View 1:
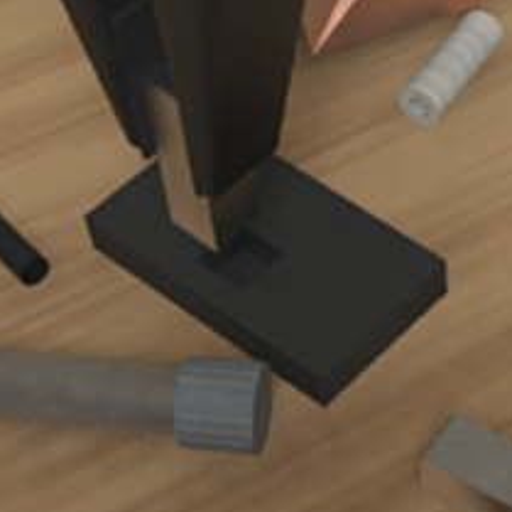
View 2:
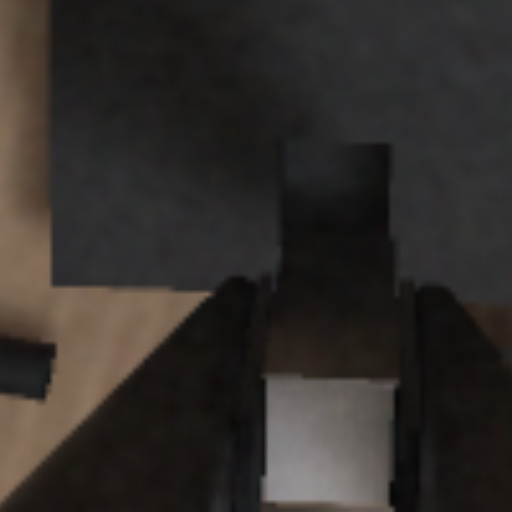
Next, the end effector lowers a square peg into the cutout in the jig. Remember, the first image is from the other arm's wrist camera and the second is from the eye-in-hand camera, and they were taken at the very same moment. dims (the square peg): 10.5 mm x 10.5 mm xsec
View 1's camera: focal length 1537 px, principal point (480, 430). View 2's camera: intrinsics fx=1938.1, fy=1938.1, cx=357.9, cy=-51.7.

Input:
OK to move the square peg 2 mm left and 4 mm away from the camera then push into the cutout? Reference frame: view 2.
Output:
No. That move goes the wrong way. Shift the square peg 2 mm left and 4 mm toward the camera. Then push it straight in.
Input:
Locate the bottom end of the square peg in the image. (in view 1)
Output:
(217, 219)
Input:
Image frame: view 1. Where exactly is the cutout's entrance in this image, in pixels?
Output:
(240, 256)
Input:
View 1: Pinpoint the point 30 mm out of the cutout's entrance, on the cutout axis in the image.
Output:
(215, 131)
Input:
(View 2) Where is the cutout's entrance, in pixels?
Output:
(334, 195)
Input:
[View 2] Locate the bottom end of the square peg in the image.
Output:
(338, 287)
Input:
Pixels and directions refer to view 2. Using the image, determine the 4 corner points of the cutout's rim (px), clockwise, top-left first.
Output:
(280, 139), (391, 143), (388, 250), (277, 245)
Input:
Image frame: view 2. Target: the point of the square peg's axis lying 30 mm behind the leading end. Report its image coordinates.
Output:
(329, 429)
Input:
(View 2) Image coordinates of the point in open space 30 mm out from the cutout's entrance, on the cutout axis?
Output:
(315, 309)
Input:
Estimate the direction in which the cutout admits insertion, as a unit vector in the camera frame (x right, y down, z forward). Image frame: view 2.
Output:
[0.04, -0.20, 0.98]
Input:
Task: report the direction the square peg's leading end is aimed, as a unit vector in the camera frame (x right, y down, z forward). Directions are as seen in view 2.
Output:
[0.01, -0.20, 0.98]
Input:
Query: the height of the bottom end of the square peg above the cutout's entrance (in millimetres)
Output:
14 mm
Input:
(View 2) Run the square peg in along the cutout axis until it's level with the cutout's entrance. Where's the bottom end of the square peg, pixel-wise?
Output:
(345, 235)
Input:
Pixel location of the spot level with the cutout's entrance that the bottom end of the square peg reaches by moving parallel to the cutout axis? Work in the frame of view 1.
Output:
(228, 274)
